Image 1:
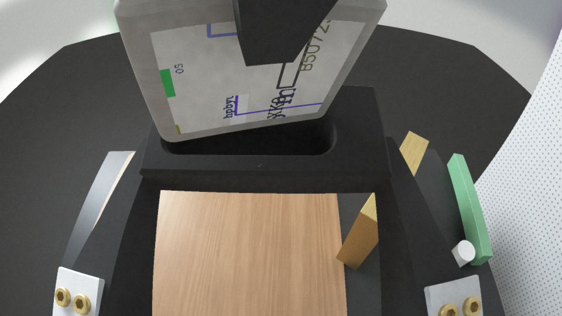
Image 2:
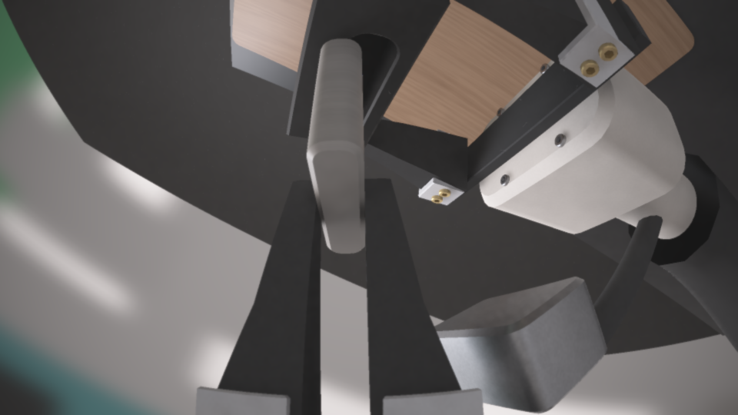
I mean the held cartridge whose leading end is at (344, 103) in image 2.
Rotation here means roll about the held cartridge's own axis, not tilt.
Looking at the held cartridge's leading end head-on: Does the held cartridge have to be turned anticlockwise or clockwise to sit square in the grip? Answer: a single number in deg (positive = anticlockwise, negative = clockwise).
0
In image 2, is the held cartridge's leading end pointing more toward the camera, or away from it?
away
